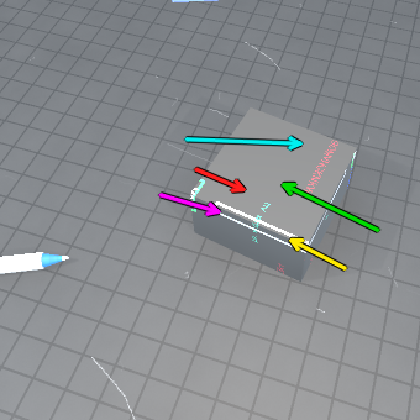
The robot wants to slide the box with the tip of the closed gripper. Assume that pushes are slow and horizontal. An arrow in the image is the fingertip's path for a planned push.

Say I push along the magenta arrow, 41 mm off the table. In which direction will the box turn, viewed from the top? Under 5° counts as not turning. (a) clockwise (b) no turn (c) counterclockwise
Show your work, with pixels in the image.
The push goes from [161, 195] to [218, 211].
In the image, it goes mostly right.
The center of mass is at [274, 190]. Projected to the push's height, it's at [275, 175].
The push's line passes below the center of mass.
Pushing right, below the center of mass, turns it counterclockwise.
Answer: c
